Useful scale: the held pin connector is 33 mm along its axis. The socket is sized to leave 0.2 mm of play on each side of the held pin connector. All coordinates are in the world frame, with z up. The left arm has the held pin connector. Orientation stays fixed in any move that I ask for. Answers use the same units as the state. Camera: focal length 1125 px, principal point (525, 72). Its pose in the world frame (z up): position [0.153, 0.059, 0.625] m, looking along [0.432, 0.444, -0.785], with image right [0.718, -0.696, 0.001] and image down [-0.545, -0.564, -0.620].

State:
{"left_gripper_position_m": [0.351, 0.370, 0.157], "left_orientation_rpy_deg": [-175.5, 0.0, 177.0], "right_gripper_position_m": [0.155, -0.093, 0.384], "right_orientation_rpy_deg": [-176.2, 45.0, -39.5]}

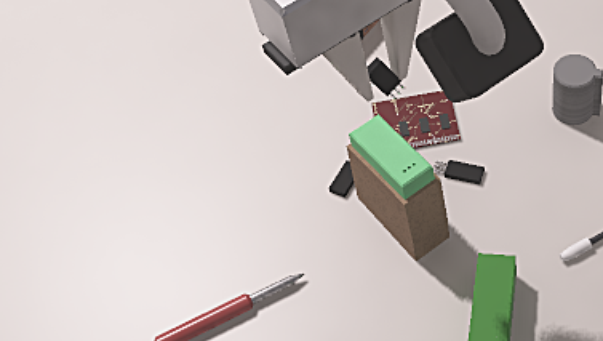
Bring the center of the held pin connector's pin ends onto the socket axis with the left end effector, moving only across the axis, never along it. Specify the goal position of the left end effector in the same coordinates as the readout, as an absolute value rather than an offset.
[0.349, 0.373, 0.157]
